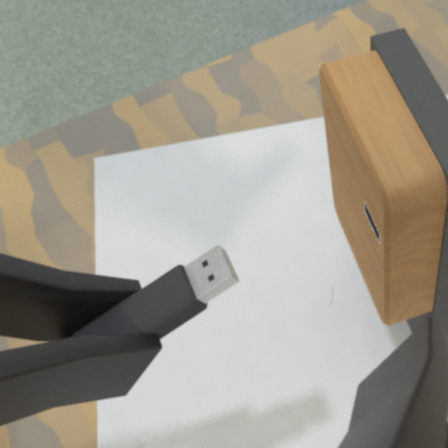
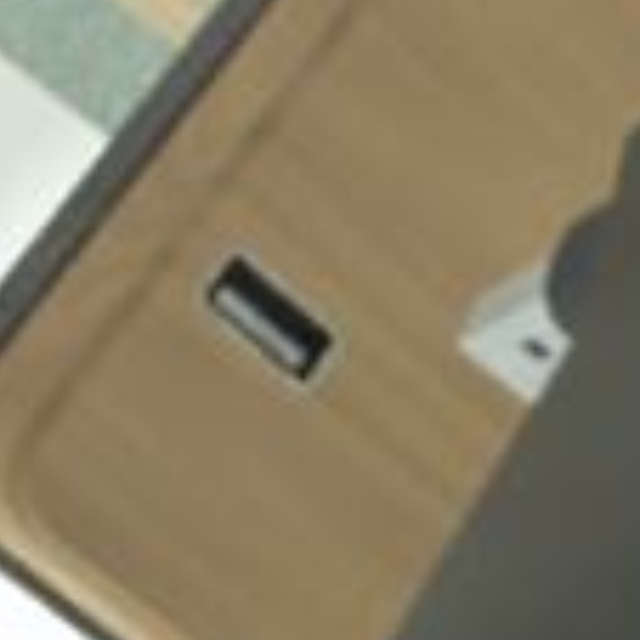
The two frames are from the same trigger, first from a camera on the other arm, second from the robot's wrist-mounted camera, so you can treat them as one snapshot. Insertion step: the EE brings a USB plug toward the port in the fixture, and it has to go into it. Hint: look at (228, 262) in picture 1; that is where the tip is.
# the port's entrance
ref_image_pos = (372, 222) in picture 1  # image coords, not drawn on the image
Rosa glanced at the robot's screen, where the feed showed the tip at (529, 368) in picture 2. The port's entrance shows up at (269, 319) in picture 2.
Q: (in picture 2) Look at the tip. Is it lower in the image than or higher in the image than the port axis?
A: lower

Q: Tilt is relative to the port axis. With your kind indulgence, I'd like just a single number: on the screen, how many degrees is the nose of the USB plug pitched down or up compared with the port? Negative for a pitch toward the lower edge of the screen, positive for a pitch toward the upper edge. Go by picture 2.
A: -20°

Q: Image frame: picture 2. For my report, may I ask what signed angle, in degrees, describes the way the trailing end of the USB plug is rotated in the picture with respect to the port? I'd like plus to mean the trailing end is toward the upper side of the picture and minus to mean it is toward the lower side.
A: +20°

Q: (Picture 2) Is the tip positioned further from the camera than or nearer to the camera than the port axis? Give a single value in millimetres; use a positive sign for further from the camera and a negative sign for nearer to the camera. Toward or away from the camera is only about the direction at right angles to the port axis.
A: 1

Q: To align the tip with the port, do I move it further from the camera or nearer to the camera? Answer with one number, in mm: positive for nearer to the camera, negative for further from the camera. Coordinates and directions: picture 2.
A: 1

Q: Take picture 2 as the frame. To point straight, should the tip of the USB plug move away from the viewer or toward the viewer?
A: away

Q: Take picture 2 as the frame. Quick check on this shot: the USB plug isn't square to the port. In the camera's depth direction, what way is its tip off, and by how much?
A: Toward the camera, 4°
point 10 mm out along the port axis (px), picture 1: (340, 232)
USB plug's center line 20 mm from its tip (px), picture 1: (170, 300)
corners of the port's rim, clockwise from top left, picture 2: (235, 250), (337, 338), (304, 387), (199, 299)
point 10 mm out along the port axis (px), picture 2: (319, 325)
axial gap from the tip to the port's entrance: 43 mm
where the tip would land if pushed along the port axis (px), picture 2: (279, 332)
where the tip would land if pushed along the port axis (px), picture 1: (370, 218)

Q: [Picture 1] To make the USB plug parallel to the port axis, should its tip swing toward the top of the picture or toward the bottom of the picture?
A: down

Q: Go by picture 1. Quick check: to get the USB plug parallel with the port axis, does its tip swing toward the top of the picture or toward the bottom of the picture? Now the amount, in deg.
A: down, 16°
